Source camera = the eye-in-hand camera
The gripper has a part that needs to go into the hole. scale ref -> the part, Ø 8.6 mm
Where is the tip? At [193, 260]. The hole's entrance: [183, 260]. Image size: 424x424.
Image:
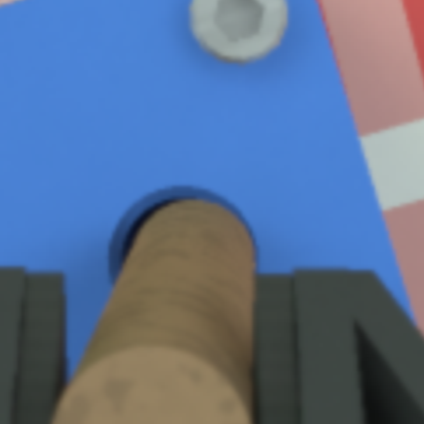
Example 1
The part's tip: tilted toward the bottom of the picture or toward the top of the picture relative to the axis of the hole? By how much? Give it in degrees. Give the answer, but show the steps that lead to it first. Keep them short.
Tip at [193, 260]
50 mm back along its center line: [169, 366]
If it were straight, that would be at [197, 381]
The difference has a component of 15.1 px toward the top of the picture
At about 19.27 px/mm, that's 15.1 / 19.27 = 0.8 mm
Its back end leans asin(0.8 / 50) = 1° that way, so its tip points toward the bottom of the picture
=> Down, 1 degree

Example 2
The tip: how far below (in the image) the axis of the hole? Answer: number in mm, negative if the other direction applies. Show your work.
Tip at [193, 260], hole at [183, 260]
Gap along the axis ≈ 0.3 mm
Pushed straight in, it lands at [193, 260]
Its miss has a component of 0.7 px toward the top of the picture
Scale that way ≈ 14.08 px/mm
Offset = 0.7 / 14.08 = 0.0 mm
=> 0.0

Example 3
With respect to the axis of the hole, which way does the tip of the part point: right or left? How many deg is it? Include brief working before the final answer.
Tip at [193, 260]
50 mm back along its center line: [169, 366]
If it were straight, that would be at [197, 381]
The difference has a component of 28.1 px left
At about 19.54 px/mm, that's 28.1 / 19.54 = 1.4 mm
Its back end leans asin(1.4 / 50) = 2° that way, so its tip points right
=> Right, 2 degrees
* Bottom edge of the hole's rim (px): [183, 322]
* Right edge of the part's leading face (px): [254, 260]
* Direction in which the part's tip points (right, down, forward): [0.03, -0.13, 0.99]
